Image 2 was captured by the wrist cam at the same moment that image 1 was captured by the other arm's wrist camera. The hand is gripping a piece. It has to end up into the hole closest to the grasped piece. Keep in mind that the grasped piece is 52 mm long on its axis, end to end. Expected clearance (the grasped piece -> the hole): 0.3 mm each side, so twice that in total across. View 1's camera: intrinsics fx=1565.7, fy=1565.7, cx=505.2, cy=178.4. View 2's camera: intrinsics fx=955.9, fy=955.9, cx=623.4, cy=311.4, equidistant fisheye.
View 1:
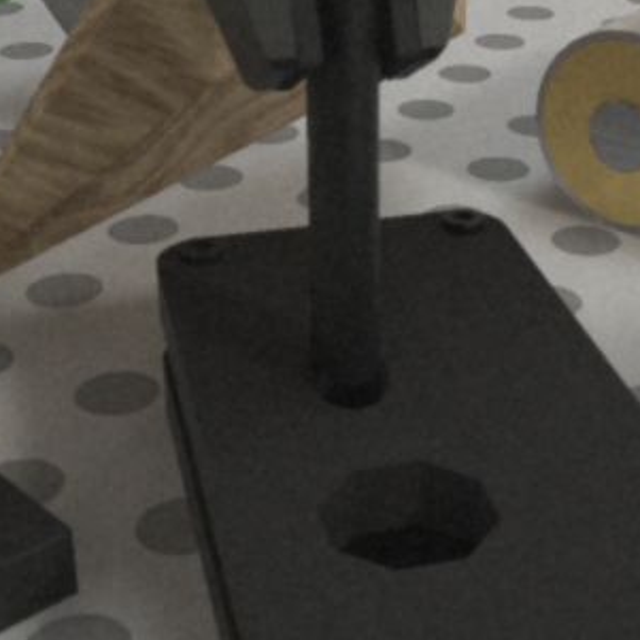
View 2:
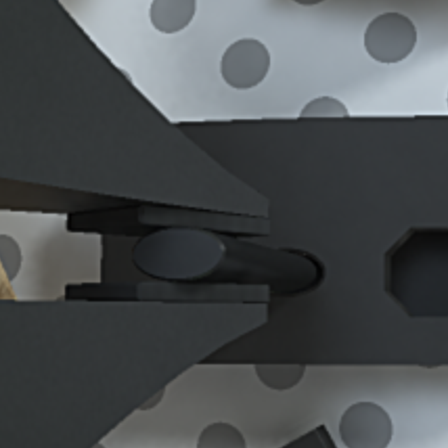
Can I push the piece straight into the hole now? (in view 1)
Yes. It's lined up and straight, so slide it straight in.
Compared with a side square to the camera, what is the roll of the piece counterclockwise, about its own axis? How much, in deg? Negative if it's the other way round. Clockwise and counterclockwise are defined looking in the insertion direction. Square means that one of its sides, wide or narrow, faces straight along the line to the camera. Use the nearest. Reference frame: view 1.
12.4
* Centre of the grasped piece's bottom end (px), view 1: (345, 356)
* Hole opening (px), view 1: (345, 372)
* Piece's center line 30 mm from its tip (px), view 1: (342, 87)
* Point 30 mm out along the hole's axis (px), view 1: (341, 105)
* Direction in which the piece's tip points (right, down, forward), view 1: [-0.03, 0.92, 0.40]
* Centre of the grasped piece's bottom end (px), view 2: (281, 272)
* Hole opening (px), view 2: (285, 272)
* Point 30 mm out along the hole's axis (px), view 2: (235, 264)
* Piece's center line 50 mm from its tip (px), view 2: (182, 254)
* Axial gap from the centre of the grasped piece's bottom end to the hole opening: 2 mm
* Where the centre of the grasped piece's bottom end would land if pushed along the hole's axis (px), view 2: (284, 272)
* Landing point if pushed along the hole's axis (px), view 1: (345, 371)
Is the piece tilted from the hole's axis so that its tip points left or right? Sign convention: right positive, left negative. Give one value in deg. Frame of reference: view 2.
-0.1
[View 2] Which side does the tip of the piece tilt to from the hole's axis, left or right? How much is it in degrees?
Left, 0.1°
